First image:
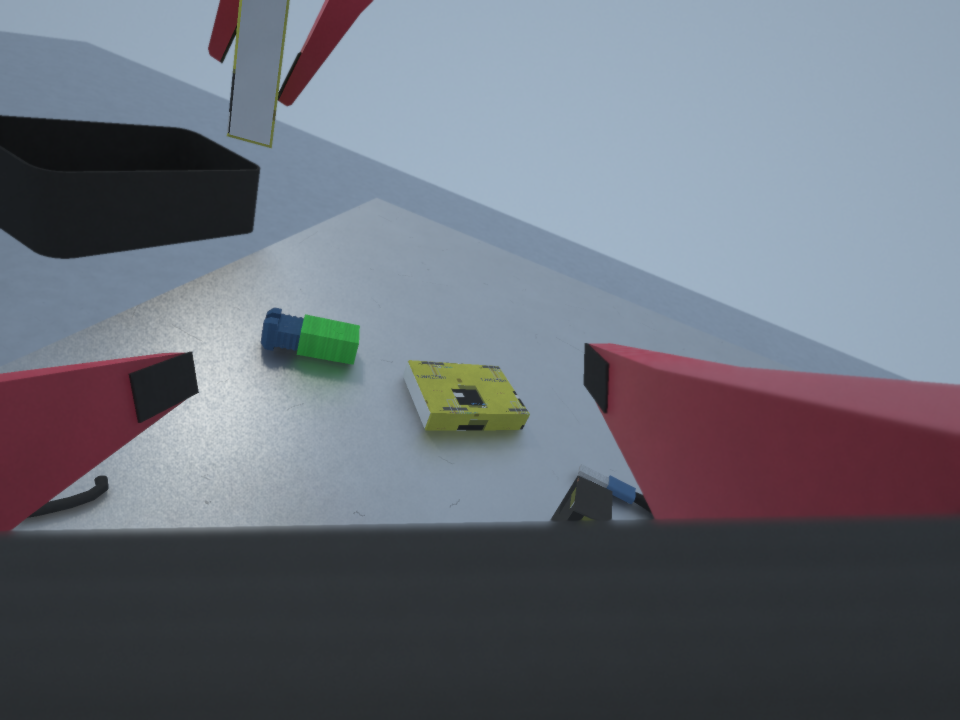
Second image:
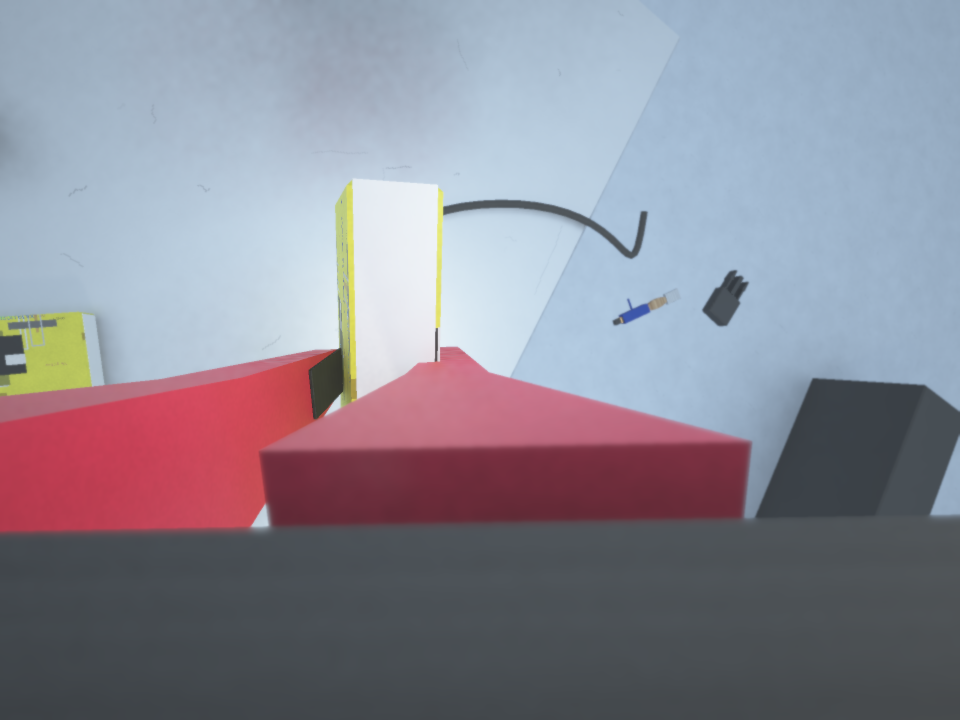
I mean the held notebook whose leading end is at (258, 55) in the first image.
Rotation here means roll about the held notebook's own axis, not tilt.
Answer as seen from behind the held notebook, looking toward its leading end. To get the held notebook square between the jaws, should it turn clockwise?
No
